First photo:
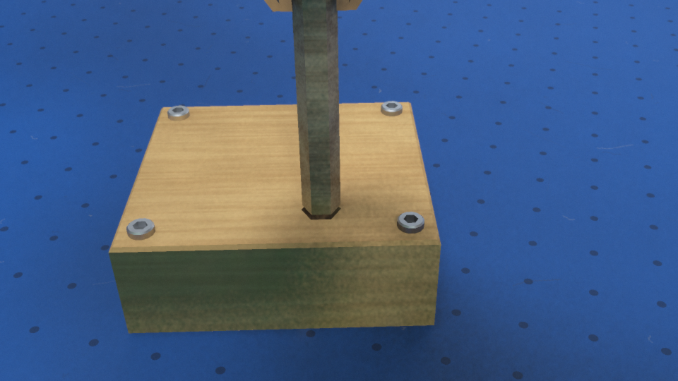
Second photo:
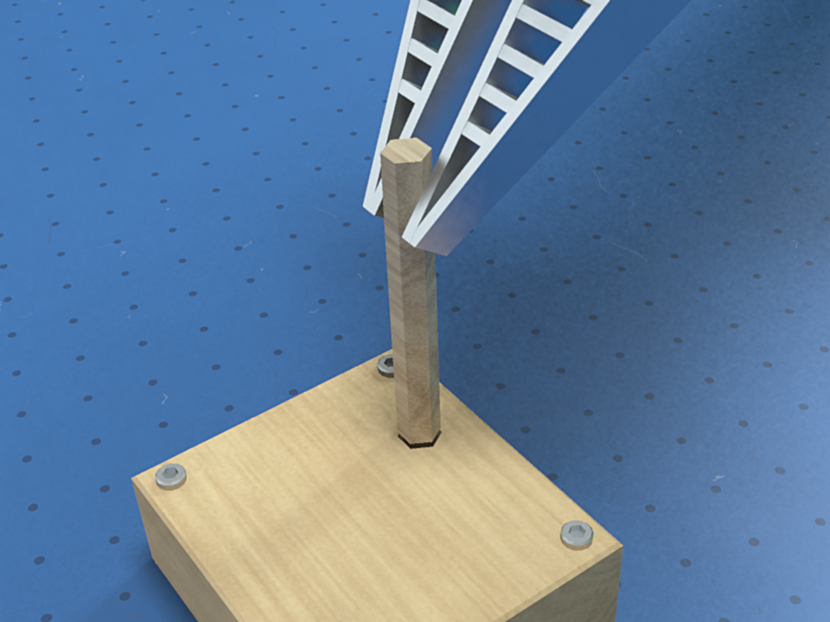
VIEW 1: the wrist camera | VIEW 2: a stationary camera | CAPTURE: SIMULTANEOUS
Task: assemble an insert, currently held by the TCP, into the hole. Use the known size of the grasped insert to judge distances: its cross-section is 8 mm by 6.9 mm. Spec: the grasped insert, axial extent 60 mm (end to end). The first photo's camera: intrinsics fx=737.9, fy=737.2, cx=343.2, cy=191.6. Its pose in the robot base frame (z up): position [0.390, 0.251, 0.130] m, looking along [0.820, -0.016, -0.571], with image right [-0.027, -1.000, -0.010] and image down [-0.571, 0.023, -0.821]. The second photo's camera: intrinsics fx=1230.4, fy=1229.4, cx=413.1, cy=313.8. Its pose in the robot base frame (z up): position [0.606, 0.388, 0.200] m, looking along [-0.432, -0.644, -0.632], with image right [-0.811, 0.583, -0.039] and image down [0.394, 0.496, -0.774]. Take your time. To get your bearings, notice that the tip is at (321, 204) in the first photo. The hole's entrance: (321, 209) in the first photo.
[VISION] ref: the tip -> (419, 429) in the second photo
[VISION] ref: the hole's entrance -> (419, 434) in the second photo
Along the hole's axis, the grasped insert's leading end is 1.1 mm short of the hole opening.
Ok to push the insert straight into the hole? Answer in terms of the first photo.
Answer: Yes. It's lined up and straight, so push it straight in.
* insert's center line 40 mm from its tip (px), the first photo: (315, 22)
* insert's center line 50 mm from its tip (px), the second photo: (408, 204)
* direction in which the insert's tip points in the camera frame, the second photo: [0.04, 0.78, 0.63]
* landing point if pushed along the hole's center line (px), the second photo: (419, 433)
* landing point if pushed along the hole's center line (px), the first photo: (321, 209)
